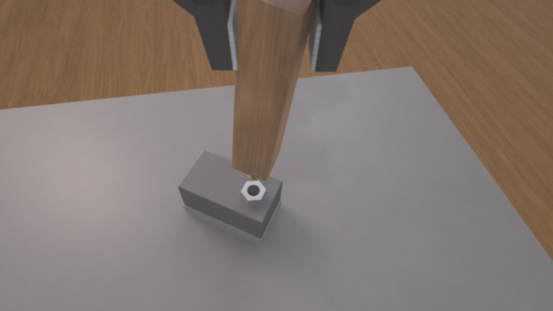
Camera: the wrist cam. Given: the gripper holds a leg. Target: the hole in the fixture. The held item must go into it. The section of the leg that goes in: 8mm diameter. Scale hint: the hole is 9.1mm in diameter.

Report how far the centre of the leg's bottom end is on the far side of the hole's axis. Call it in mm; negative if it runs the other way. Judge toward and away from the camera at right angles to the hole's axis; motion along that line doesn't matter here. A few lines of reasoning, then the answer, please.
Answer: Leading end at (253, 174), hole at (253, 190)
Gap along the axis ≈ 24.0 mm
Pushed straight in, it lands at (253, 193)
Its miss has a component of 2.9 px to the near side
Scale that way ≈ 1.25 px/mm
Offset = 2.9 / 1.25 = 2.3 mm
Final answer: -2.3
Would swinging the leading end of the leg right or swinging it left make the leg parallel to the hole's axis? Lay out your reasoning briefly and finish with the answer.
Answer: Leading end at (253, 174)
50 mm back along its center line: (259, 133)
If it were straight, that would be at (253, 121)
The difference has a component of 5.9 px right
At about 1.99 px/mm, that's 5.9 / 1.99 = 3.0 mm
Its upper end leans asin(3.0 / 50) = 3° that way, so its leading end points left
Final answer: Right
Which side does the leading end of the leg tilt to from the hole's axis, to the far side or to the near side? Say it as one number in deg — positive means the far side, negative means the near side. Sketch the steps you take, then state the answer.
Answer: If it were straight, the leg would be seen about 33° from end-on
It's seen about 24° from end-on
Its upper end leans 33 - 24 = 9° to the near side, so its leading end points to the far side
Final answer: 9
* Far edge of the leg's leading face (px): (253, 169)
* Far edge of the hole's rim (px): (253, 184)
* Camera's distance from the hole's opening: 22.5 cm
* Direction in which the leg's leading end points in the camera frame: [-0.12, 0.46, 0.88]
